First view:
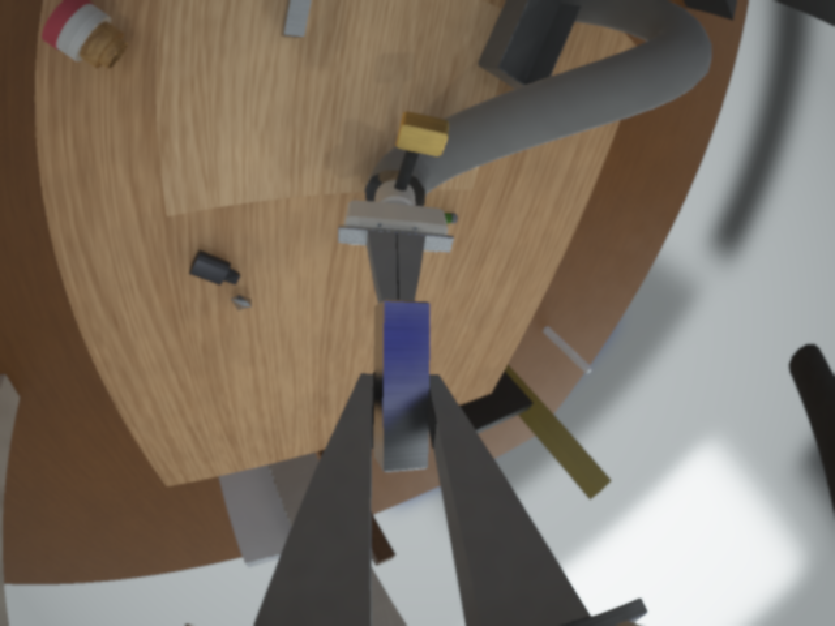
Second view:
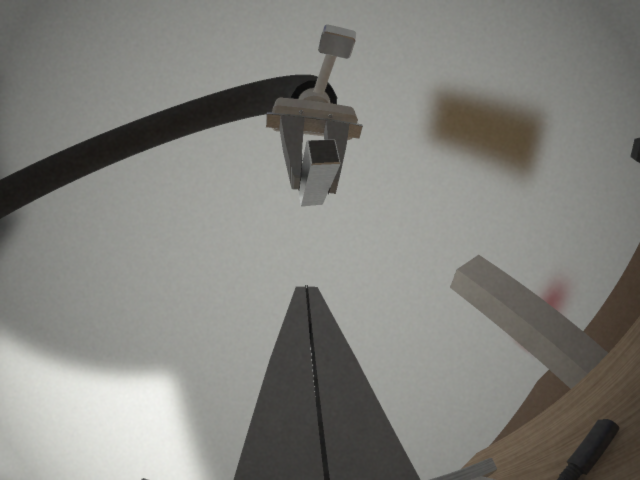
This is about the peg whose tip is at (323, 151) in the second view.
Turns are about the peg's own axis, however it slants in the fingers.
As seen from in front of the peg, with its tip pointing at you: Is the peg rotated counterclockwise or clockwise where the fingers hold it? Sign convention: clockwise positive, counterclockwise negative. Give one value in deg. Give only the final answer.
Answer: -12
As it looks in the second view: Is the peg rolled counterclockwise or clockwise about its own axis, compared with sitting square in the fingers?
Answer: Counterclockwise
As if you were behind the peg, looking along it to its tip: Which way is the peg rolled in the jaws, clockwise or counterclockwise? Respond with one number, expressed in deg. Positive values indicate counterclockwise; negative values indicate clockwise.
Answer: -12
